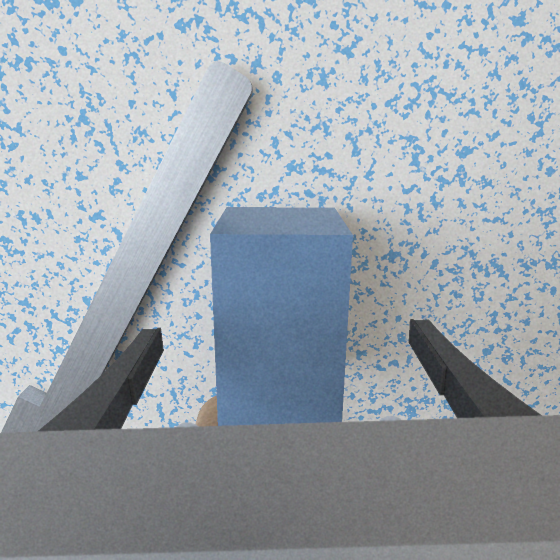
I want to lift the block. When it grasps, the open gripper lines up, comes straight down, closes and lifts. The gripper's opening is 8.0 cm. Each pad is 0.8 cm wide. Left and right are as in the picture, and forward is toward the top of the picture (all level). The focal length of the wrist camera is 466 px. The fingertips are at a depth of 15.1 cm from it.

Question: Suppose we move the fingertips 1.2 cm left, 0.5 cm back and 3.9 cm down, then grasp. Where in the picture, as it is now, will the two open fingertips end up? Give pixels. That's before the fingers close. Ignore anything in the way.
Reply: (157, 307) and (354, 300)

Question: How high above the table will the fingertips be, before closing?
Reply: 2.5 cm

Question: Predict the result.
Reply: It's held firmly, and lifts cleanly.
